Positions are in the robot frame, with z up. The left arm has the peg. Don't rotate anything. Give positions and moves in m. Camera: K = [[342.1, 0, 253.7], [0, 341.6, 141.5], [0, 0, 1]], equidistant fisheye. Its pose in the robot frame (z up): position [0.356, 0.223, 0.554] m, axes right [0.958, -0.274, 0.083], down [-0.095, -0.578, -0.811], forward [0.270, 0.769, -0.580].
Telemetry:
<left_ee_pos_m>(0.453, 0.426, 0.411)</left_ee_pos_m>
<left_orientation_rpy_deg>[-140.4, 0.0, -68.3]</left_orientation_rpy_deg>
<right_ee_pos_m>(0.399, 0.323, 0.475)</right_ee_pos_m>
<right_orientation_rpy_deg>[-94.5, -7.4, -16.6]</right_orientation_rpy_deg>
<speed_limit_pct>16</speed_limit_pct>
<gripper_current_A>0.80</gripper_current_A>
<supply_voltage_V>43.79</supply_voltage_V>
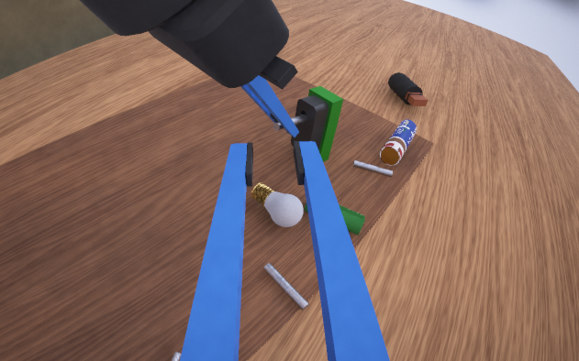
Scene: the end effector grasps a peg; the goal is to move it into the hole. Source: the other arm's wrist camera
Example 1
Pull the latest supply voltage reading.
43.79 V

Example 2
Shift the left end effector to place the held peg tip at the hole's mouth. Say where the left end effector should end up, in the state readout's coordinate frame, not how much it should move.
(0.453, 0.429, 0.413)

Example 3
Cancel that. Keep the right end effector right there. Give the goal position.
(0.399, 0.323, 0.475)
